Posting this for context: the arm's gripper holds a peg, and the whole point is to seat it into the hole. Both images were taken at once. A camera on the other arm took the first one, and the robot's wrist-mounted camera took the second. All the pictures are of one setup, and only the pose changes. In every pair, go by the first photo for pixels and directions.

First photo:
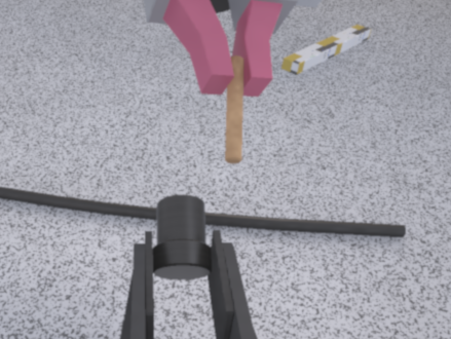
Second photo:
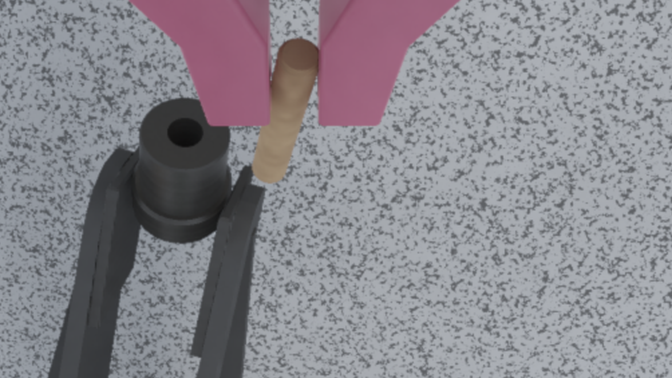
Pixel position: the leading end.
[233, 161]

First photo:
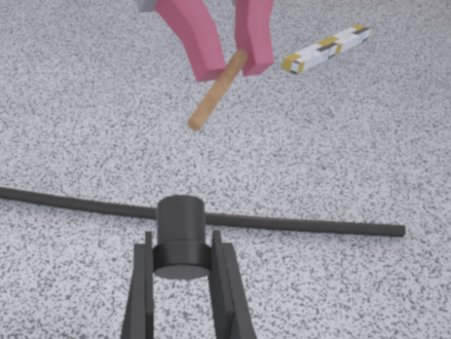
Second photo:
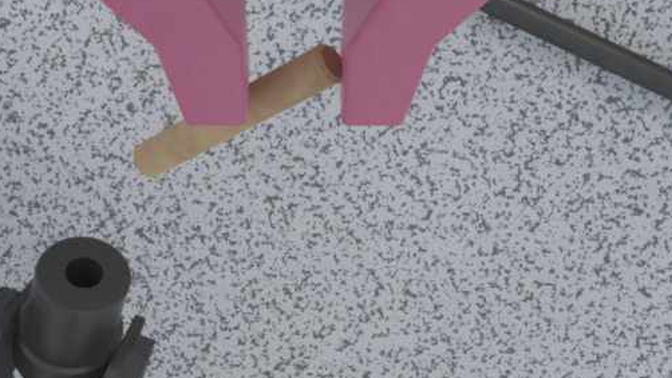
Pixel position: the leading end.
[192, 126]

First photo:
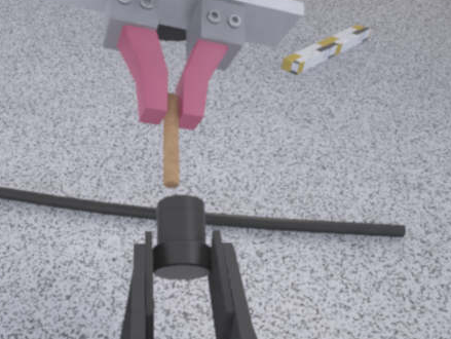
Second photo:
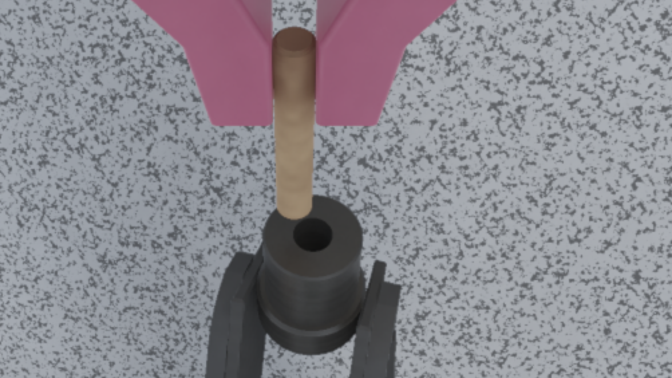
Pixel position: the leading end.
[171, 185]

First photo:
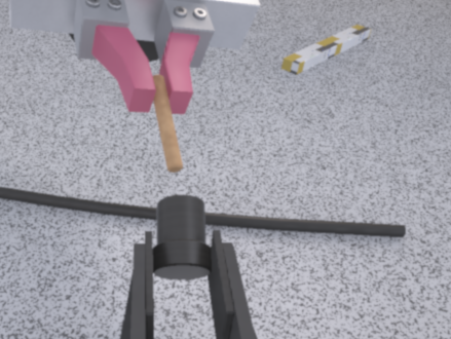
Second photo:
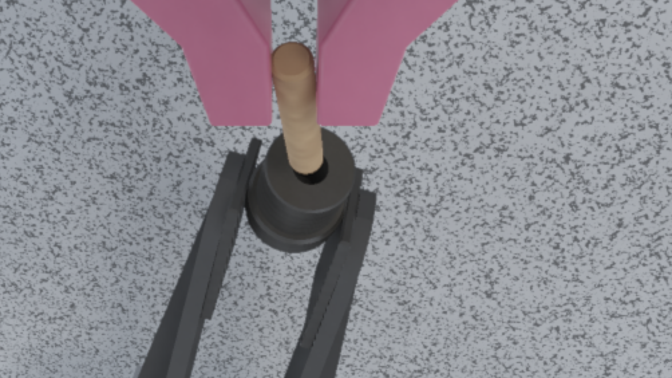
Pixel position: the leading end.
[175, 169]

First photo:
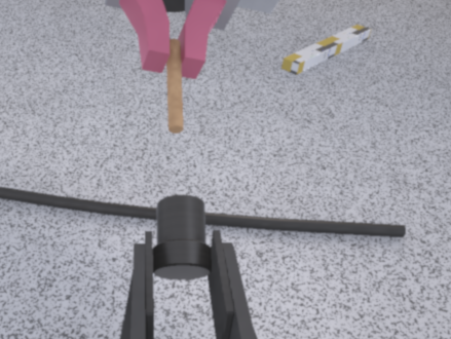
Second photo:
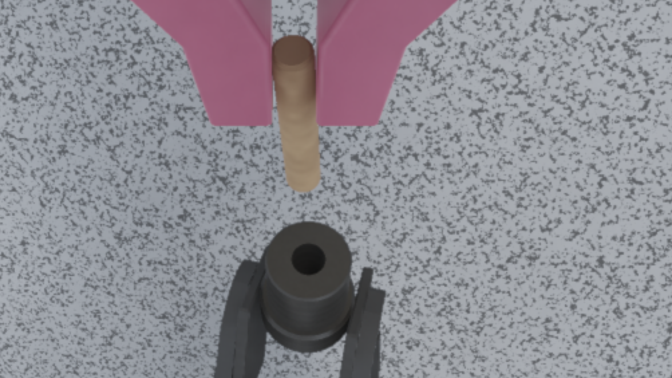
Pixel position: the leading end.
[176, 130]

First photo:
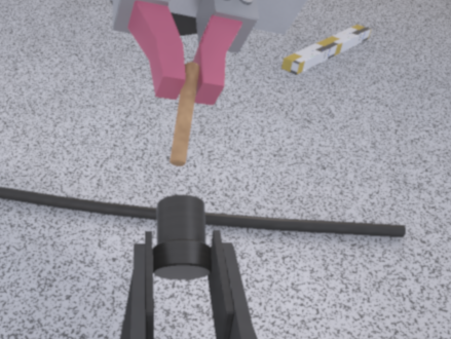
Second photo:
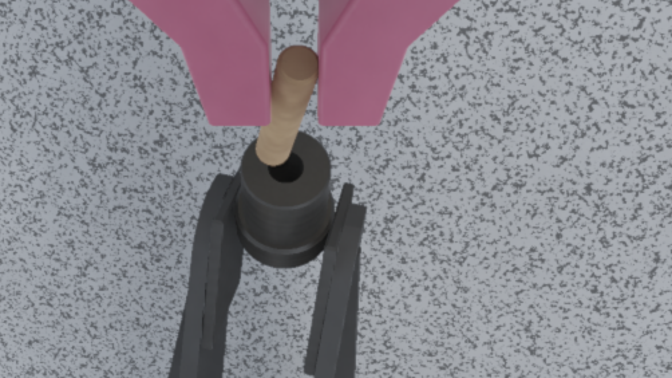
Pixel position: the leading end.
[177, 164]
